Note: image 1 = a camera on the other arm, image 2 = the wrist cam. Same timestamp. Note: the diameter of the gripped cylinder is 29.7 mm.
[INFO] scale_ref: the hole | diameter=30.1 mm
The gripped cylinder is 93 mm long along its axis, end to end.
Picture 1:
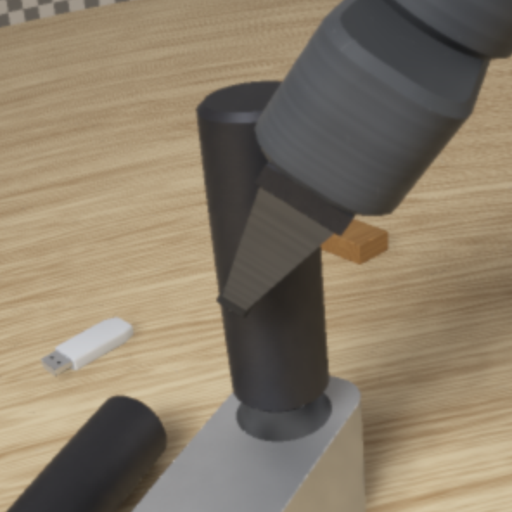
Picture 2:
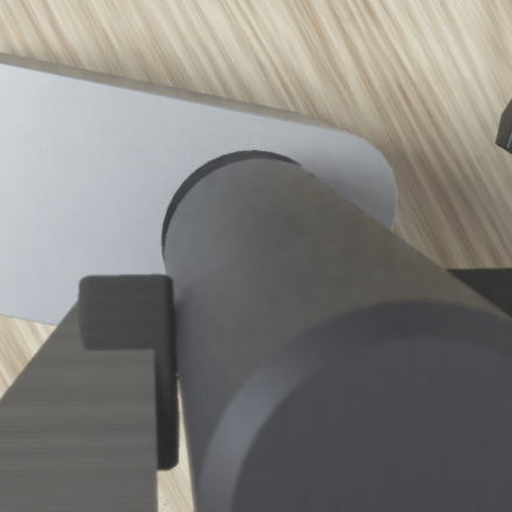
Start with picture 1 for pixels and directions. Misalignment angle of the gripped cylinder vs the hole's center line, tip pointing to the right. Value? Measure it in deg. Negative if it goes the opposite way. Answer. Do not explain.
0.0
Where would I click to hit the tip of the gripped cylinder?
(281, 386)
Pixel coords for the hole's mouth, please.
(283, 411)
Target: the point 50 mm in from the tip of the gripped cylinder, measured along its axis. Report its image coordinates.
(266, 241)
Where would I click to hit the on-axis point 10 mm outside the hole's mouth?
(281, 385)
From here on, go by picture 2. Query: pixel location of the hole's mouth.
(252, 241)
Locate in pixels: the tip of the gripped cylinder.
(259, 252)
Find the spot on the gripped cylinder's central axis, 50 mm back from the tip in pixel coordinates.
(313, 344)
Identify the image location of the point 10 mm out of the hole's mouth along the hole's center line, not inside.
(259, 253)
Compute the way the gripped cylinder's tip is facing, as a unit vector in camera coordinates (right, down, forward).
[-0.02, -0.02, 1.00]
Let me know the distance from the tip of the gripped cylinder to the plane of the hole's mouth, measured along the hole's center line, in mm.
9.3 mm
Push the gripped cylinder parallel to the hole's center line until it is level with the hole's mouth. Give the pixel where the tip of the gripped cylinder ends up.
(252, 240)
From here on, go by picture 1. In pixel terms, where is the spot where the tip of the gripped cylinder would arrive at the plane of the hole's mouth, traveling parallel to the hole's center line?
(283, 410)
